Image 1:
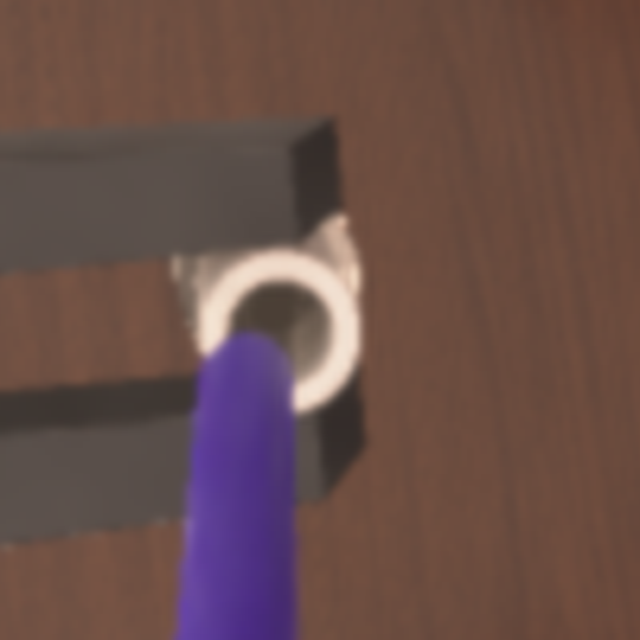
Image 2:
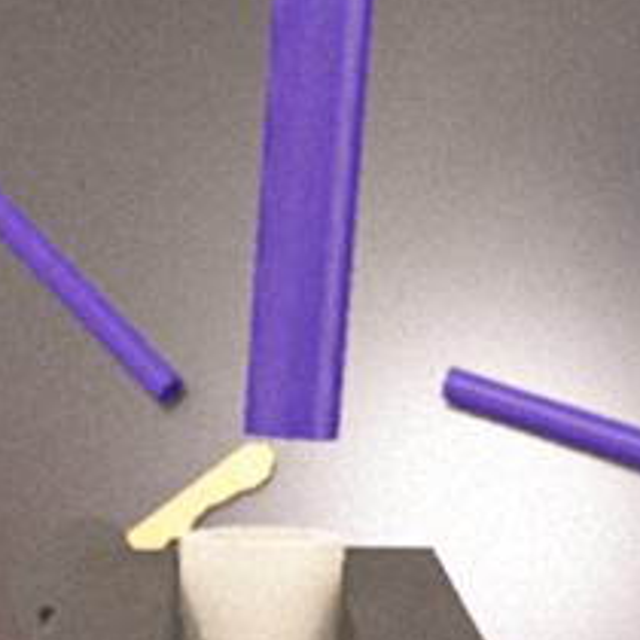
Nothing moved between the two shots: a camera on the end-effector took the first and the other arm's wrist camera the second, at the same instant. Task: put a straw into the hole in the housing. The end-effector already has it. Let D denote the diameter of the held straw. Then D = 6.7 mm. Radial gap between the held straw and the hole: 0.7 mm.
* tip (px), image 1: [246, 380]
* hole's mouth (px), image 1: [280, 333]
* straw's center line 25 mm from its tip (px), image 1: [243, 465]
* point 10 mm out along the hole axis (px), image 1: [285, 354]
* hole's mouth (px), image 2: [261, 536]
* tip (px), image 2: [291, 435]
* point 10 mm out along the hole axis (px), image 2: [262, 395]
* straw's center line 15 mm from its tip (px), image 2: [307, 214]
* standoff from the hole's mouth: 7.3 mm
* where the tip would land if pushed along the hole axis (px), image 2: [290, 540]
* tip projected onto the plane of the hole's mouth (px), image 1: [243, 365]
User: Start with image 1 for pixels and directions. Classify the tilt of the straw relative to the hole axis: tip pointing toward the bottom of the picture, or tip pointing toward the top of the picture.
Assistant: up
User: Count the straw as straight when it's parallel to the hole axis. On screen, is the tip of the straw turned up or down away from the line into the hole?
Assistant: up
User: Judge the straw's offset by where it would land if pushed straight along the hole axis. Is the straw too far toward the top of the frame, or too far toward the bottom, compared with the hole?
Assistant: Too far toward the bottom
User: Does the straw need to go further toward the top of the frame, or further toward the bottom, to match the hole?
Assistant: Further toward the top
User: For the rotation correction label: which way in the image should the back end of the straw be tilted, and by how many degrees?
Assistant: Right, 2°
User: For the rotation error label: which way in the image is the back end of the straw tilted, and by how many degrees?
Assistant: Left, 2°
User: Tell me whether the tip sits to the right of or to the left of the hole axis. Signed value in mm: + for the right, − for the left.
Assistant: -2.7
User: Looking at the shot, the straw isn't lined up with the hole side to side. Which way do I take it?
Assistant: Right
